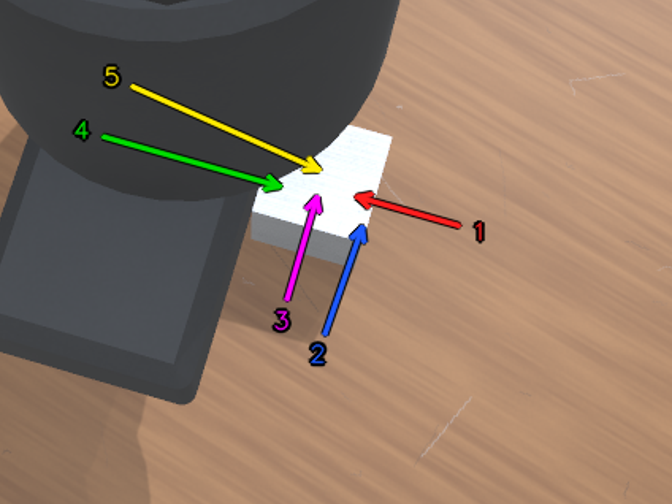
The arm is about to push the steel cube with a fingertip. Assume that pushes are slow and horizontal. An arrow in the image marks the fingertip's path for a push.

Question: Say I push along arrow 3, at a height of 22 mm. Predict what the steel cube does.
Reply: It slides along with almost no turn.
